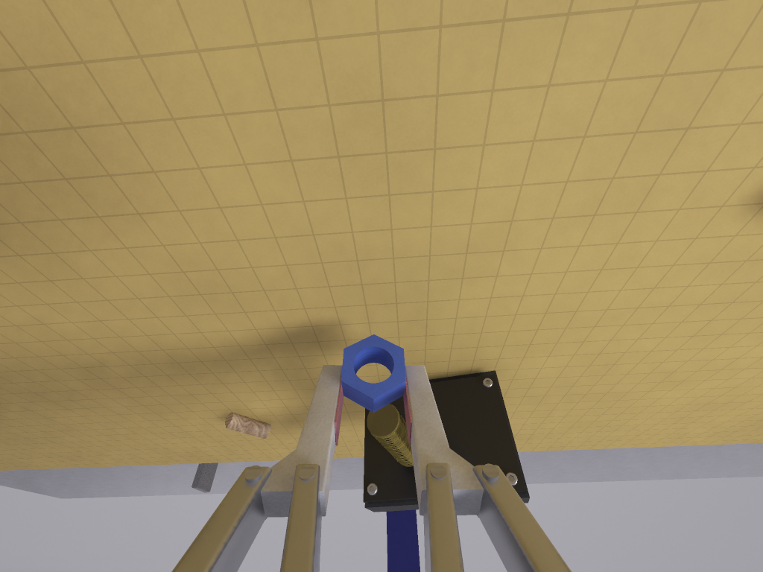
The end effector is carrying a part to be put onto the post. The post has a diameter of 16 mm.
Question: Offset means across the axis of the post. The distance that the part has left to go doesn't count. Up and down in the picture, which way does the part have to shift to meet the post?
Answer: Down
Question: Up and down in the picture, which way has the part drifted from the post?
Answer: Up
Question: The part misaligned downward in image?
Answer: No
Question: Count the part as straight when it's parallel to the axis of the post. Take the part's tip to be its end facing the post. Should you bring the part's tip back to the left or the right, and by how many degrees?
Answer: The right, 17°
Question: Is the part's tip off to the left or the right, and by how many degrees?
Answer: The left, 17°
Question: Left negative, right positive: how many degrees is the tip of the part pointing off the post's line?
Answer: -17°
